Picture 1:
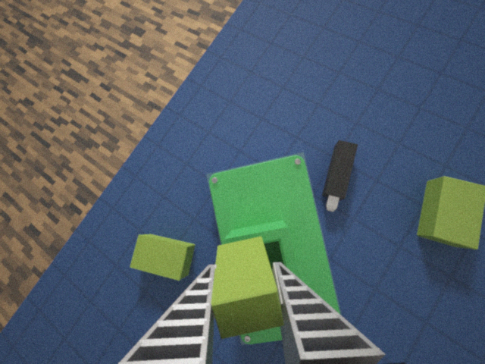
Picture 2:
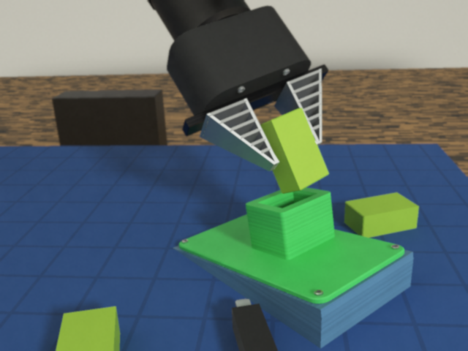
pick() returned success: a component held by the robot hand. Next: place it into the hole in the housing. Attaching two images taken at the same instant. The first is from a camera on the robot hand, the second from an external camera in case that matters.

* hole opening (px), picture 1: (260, 260)
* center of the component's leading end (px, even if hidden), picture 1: (242, 253)
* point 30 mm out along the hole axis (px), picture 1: (258, 280)
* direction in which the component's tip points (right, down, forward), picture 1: [-0.05, -0.22, 0.97]
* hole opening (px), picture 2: (287, 198)
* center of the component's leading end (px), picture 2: (305, 184)
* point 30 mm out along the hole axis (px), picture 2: (282, 152)
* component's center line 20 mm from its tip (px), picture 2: (293, 155)
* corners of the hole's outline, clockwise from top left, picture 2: (261, 202), (292, 189), (314, 193), (282, 207)
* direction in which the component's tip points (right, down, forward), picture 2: [0.39, 0.92, 0.08]
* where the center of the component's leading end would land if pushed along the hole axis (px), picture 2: (307, 195)
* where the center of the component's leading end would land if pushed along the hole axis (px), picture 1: (243, 249)
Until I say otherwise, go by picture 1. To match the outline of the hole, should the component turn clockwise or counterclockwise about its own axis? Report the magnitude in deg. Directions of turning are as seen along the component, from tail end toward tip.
1° counterclockwise
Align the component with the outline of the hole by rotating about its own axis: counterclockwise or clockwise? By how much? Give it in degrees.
1° counterclockwise
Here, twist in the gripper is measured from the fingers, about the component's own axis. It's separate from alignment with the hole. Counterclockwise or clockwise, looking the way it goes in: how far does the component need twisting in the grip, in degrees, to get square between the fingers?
clockwise, 12 degrees
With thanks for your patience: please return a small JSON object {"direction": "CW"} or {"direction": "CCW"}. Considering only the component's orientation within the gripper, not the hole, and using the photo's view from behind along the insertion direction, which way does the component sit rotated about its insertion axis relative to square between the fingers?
{"direction": "CCW"}
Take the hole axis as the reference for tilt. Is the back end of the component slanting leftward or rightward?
It slants rightward.
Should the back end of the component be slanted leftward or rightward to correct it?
It should be slanted leftward.
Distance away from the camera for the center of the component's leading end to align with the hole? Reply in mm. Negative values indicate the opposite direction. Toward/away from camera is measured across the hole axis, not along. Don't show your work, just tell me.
3.9
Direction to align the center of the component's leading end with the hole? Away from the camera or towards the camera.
away
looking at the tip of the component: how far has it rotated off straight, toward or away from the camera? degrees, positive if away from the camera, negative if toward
-12°
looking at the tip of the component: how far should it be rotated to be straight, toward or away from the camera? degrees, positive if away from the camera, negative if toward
+12°
